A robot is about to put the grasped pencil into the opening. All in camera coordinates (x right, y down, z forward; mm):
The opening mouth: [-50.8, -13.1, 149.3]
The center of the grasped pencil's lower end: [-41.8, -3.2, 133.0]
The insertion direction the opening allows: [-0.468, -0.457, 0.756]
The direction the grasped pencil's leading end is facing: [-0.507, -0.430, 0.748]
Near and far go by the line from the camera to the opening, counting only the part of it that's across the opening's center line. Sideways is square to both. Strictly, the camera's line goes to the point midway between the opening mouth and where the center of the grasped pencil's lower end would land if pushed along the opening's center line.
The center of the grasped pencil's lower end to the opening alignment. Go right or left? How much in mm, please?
right, 1.0 mm
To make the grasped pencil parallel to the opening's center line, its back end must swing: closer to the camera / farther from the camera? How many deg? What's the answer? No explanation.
0 deg
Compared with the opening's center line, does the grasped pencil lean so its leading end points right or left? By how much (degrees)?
left, 3 deg
